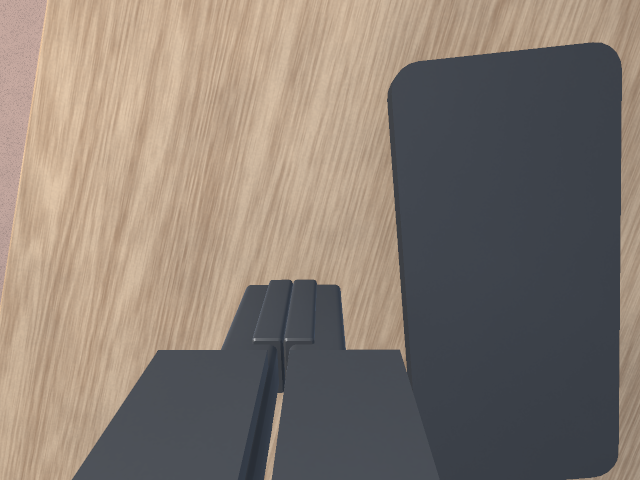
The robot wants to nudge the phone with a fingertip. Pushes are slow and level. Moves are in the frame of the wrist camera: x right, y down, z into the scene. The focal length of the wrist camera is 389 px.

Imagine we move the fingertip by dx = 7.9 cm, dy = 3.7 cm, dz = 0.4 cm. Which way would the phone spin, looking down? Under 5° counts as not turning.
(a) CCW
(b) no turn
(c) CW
a
